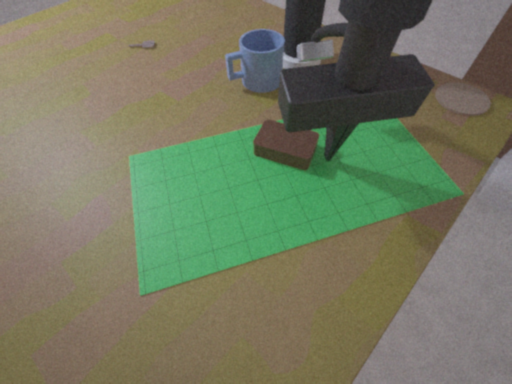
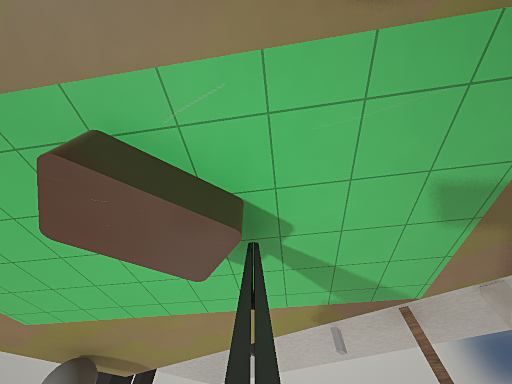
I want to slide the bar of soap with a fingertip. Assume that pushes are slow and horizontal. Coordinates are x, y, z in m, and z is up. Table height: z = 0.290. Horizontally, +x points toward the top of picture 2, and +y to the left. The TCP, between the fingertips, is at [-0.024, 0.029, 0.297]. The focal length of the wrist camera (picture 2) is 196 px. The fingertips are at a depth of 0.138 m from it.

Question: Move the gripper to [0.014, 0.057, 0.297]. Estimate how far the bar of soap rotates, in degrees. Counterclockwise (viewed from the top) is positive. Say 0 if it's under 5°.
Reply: 21

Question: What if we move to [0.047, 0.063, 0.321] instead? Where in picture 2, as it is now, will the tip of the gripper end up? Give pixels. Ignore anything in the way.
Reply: [161, 181]

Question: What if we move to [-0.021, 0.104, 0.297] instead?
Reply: [143, 243]

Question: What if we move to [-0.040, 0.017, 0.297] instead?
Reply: [269, 259]

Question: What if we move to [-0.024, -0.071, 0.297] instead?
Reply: [393, 245]
